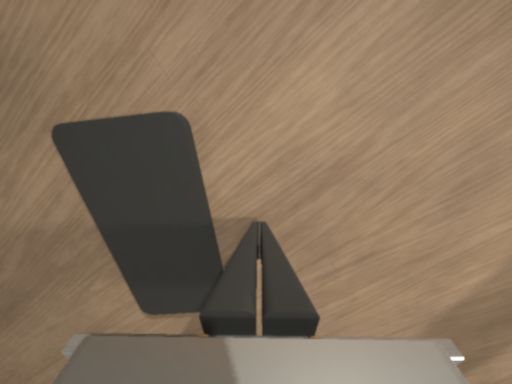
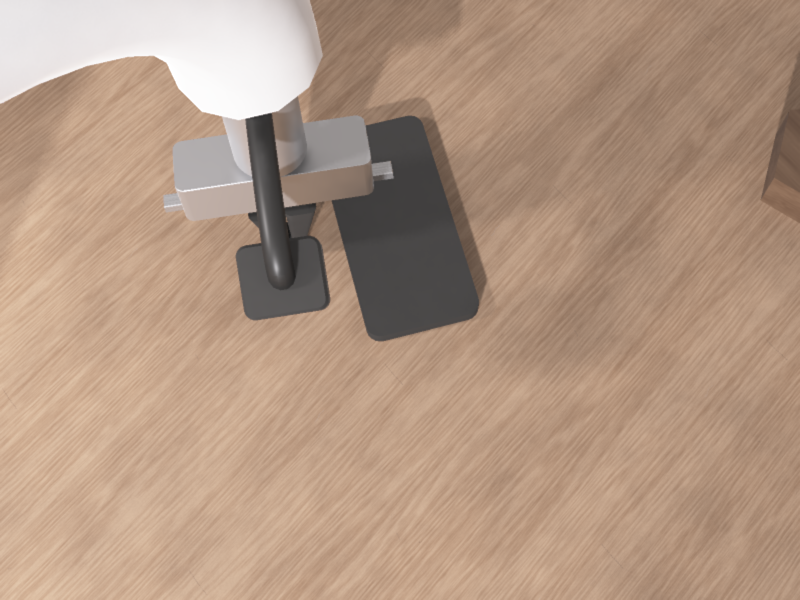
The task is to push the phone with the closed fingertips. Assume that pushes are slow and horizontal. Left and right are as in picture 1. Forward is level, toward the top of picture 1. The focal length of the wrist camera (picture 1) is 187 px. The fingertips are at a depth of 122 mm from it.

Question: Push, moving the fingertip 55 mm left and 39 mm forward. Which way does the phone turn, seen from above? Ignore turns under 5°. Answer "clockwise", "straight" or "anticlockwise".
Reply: anticlockwise
